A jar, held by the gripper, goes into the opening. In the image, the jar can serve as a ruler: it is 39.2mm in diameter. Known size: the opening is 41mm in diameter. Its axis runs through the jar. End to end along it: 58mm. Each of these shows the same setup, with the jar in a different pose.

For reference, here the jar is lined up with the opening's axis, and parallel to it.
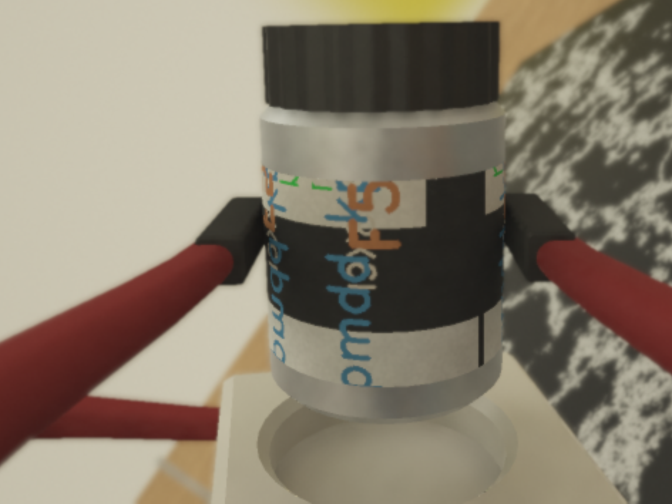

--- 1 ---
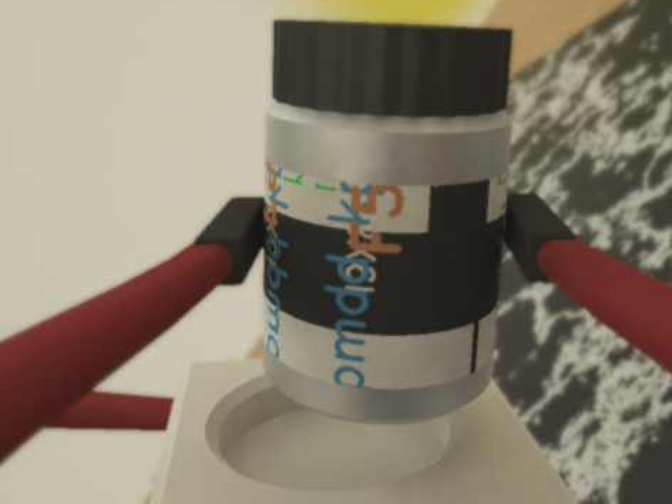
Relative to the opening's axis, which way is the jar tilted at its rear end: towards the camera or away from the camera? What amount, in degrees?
Towards, 3°
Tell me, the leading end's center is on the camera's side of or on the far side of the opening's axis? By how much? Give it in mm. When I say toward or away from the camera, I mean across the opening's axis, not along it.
Camera's side, 2.3 mm
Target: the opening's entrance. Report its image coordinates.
(334,415)
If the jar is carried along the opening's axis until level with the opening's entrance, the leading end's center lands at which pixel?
(377,420)
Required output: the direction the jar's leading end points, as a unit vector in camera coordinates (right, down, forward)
[-0.04, 0.98, 0.20]

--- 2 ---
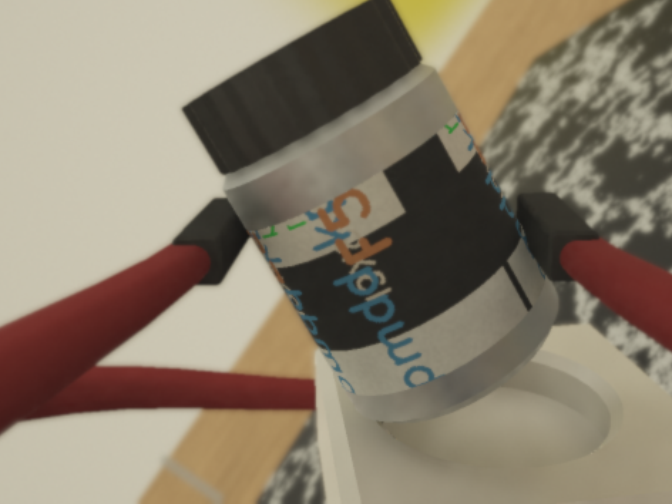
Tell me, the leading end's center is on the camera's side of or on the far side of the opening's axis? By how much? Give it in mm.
Camera's side, 5.5 mm
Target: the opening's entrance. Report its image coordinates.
(491,394)
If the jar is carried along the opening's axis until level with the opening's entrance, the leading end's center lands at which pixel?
(457,408)
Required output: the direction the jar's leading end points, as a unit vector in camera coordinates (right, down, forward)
[0.49, 0.86, 0.15]

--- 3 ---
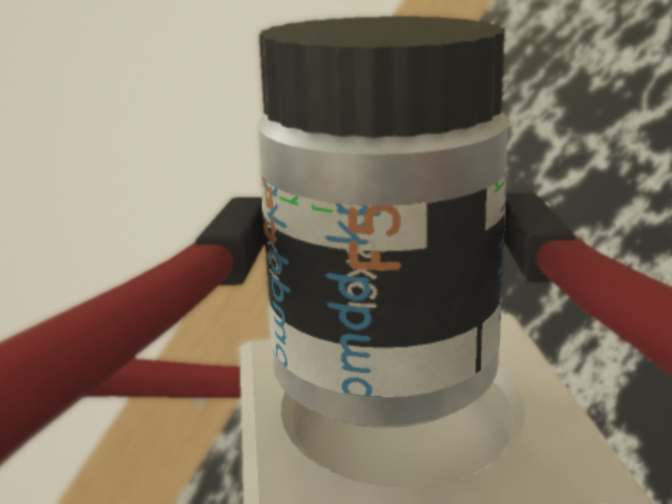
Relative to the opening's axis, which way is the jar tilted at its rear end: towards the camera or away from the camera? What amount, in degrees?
0°
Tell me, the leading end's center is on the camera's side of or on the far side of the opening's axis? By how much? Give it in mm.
Camera's side, 4.6 mm
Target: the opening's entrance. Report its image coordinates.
(401,400)
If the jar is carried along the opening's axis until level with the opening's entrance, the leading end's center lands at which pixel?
(385,415)
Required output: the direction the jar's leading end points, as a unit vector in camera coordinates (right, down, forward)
[0.02, 0.95, 0.30]

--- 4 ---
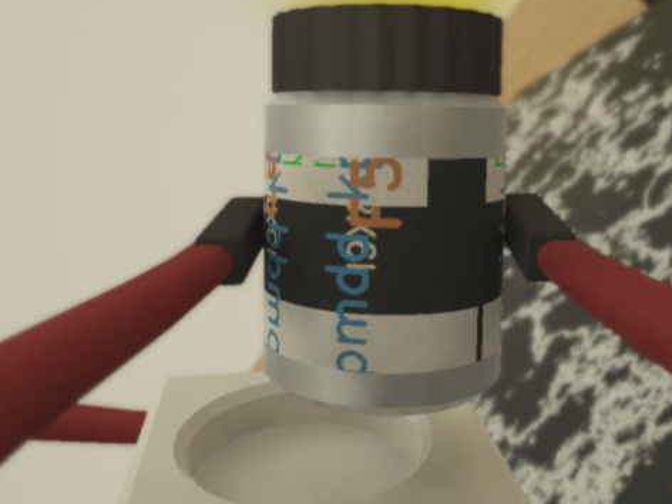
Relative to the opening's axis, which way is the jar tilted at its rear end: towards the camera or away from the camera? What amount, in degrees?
Away, 4°
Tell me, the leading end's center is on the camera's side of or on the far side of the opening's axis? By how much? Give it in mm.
Camera's side, 5.2 mm
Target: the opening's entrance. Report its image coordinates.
(305,432)
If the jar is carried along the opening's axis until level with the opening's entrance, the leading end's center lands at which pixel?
(381,445)
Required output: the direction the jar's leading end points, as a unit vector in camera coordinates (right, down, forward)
[-0.02, 1.00, 0.06]

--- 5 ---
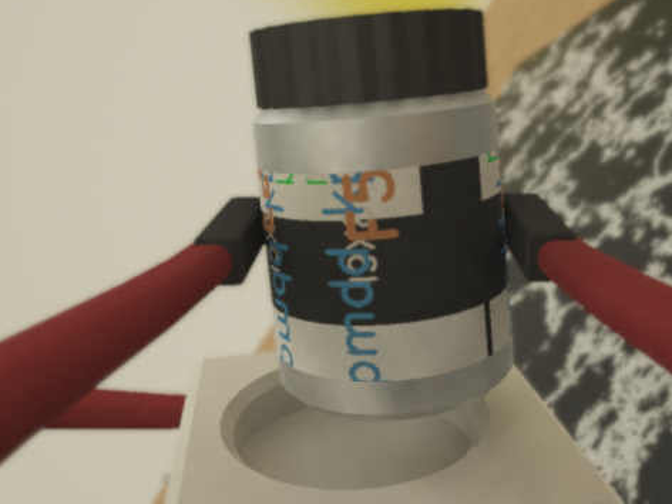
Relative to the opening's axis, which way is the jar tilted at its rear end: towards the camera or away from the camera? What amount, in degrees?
Away, 2°
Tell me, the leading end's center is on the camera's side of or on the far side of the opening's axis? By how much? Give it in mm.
Far side, 1.4 mm
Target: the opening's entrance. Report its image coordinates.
(355,409)
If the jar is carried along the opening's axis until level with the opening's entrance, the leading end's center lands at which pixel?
(397,403)
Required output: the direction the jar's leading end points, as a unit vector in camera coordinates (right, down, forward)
[0.09, 0.99, 0.12]

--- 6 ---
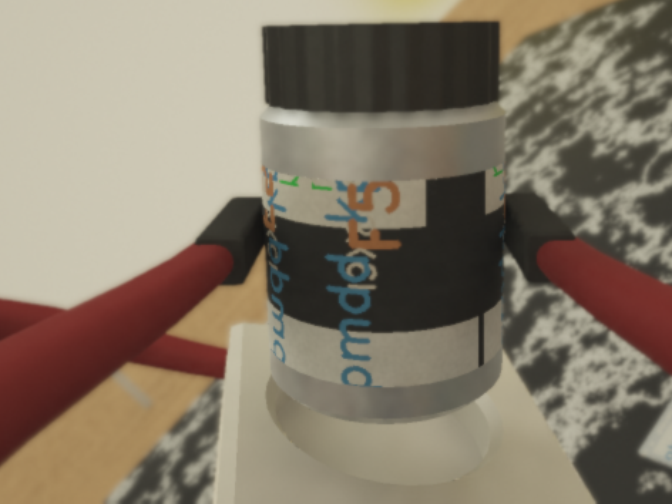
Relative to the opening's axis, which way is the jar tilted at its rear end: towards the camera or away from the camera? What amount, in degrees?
Away, 3°
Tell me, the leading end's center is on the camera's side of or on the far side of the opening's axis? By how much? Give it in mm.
Camera's side, 9.8 mm
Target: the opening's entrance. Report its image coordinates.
(384,402)
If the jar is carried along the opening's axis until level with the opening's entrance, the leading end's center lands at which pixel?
(374,432)
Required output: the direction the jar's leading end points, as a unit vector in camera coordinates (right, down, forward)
[0.02, 0.98, 0.18]

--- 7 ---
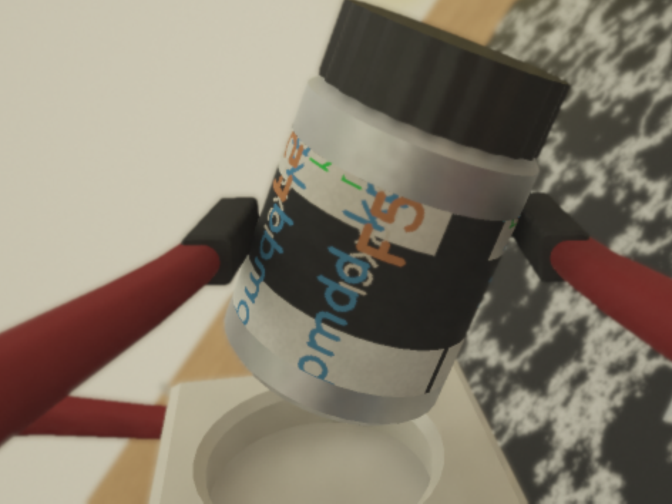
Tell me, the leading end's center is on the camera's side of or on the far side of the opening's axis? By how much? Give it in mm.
Camera's side, 0.3 mm
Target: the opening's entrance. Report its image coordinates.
(319,449)
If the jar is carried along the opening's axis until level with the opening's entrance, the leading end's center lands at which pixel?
(333,450)
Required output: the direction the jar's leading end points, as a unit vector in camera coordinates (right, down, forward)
[-0.35, 0.91, 0.24]
